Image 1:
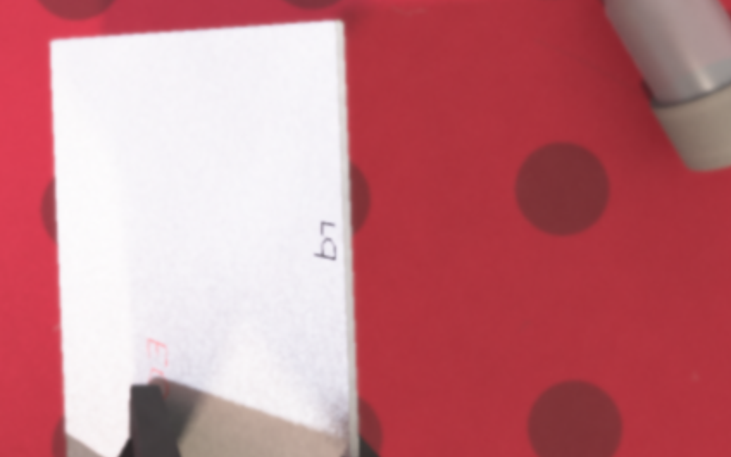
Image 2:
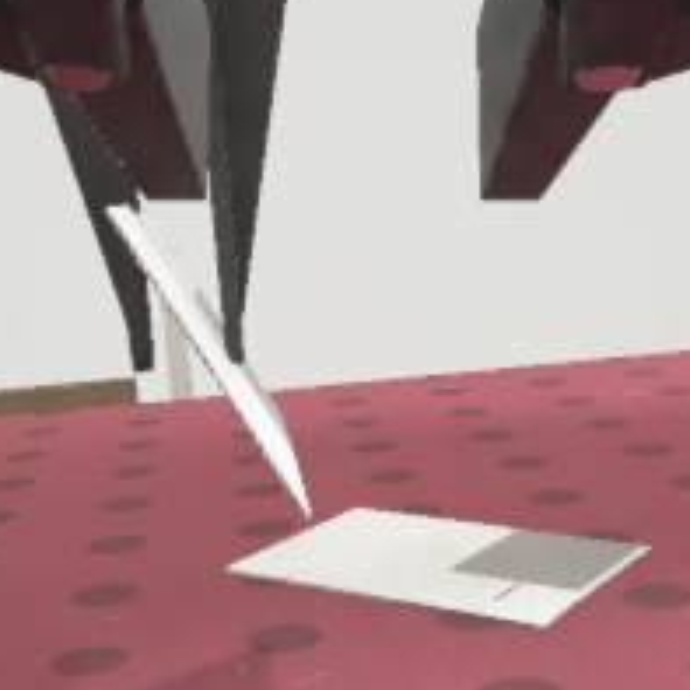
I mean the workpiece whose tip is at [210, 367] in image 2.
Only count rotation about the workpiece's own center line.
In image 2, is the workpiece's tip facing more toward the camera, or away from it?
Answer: toward
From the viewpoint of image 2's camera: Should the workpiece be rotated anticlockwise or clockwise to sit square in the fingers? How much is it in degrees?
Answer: 27° clockwise
